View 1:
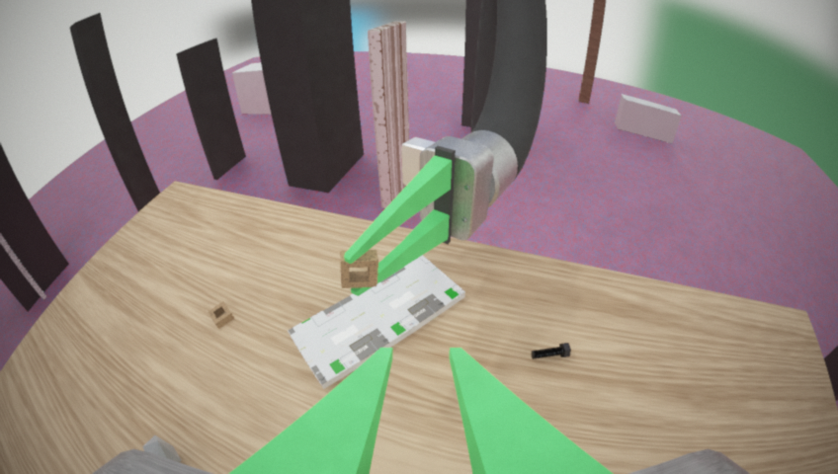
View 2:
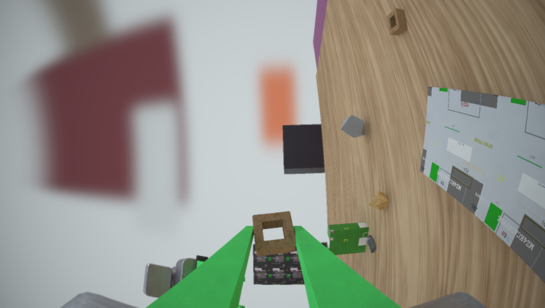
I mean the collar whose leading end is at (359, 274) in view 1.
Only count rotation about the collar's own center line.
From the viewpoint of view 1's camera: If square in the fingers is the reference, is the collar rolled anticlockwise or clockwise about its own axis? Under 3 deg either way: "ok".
Clockwise
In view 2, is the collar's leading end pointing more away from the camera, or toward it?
Away
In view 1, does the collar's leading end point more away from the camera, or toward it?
Toward
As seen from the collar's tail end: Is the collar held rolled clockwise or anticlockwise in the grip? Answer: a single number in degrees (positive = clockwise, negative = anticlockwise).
-7
